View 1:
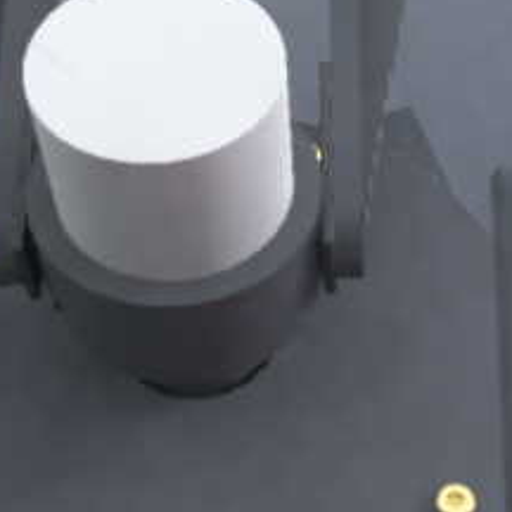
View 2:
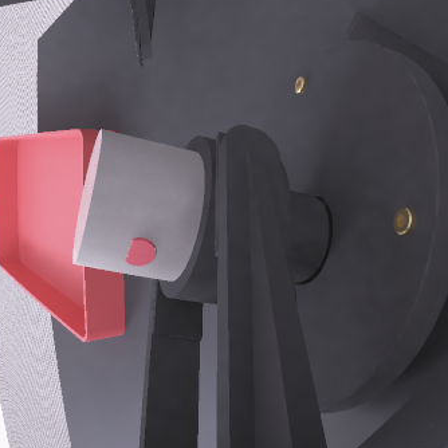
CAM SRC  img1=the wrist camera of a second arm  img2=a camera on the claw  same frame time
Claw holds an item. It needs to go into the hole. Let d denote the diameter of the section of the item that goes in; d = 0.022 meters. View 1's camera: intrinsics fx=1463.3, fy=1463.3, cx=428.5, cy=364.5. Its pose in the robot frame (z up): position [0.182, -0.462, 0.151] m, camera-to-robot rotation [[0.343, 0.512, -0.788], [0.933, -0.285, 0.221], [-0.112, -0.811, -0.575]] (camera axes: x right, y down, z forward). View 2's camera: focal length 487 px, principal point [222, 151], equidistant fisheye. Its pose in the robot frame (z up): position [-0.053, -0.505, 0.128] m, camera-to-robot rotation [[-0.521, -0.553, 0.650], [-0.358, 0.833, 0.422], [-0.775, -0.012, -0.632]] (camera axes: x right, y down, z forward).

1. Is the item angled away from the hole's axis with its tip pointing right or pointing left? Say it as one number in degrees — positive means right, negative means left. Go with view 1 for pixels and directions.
0

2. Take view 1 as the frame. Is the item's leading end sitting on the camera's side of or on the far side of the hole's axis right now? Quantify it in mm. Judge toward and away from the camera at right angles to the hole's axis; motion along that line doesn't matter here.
0 mm

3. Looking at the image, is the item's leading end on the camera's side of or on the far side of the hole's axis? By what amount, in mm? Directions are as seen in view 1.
0 mm

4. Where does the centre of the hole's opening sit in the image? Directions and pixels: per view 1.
[199, 331]

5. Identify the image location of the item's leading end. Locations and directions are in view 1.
[198, 330]

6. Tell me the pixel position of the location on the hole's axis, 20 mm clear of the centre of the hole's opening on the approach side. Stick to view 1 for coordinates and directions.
[184, 248]

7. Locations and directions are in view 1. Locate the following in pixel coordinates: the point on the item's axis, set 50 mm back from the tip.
[159, 88]

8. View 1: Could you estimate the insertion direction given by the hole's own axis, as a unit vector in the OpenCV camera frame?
[-0.03, 0.54, 0.84]

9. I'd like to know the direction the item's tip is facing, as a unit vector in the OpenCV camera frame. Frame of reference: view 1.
[-0.04, 0.54, 0.84]

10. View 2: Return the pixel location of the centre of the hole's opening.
[306, 239]

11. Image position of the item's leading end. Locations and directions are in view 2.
[305, 239]

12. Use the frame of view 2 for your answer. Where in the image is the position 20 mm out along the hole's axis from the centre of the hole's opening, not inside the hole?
[232, 225]

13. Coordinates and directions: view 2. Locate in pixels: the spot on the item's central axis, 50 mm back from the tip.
[104, 200]

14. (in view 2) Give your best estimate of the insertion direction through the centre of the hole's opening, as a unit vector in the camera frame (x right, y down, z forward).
[0.92, 0.23, 0.32]

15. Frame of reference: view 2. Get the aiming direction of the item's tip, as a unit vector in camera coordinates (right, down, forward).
[0.92, 0.22, 0.32]

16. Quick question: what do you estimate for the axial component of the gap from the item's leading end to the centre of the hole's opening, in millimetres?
0 mm

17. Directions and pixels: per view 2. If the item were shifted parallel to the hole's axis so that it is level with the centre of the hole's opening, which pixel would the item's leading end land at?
[306, 239]

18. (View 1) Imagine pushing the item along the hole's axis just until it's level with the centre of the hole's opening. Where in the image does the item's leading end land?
[198, 331]
